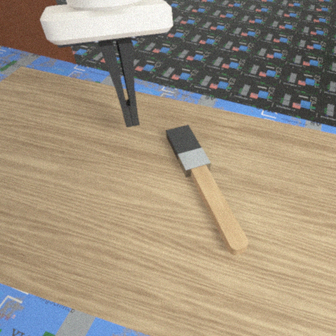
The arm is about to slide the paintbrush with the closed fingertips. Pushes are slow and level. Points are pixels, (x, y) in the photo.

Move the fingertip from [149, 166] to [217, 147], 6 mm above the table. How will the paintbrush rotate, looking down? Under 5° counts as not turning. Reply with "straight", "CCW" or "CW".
CW

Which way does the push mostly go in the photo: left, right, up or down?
right
